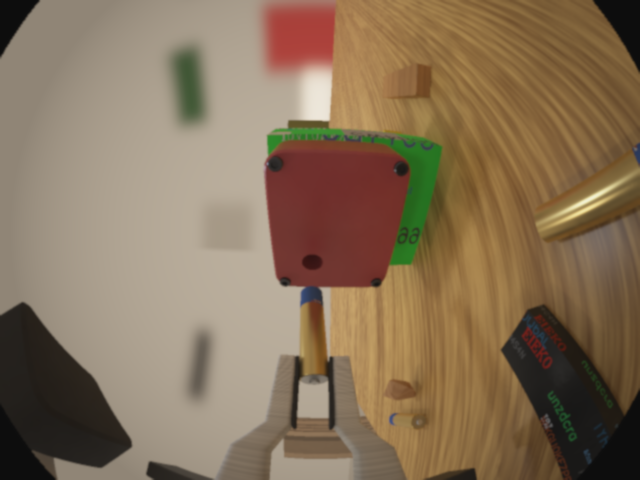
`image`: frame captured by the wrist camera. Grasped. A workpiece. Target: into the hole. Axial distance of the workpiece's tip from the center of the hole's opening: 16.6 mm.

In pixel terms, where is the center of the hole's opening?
[312, 262]
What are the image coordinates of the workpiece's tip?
[311, 293]
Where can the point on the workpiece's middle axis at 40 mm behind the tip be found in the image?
[314, 370]
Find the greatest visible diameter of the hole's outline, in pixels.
21 px
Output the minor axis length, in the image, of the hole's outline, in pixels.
16 px
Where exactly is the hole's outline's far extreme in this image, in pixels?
[312, 270]
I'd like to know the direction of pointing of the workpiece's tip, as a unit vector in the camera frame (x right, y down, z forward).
[-0.04, -0.49, 0.87]
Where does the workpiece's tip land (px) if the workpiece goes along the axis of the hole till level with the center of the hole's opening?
[312, 269]
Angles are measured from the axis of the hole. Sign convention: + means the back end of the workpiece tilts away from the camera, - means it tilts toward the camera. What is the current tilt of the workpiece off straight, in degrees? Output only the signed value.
-4
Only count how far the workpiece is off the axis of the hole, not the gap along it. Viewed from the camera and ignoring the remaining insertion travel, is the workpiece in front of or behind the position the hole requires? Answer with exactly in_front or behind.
behind
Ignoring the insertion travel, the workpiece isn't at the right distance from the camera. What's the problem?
It's too far from the camera.
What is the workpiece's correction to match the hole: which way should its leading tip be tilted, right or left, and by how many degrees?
Right, 3 degrees
